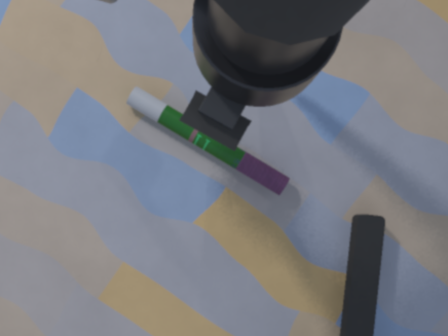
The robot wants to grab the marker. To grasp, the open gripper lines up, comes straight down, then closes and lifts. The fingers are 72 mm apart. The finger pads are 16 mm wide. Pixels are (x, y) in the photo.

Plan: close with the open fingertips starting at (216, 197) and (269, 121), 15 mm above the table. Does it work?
No.
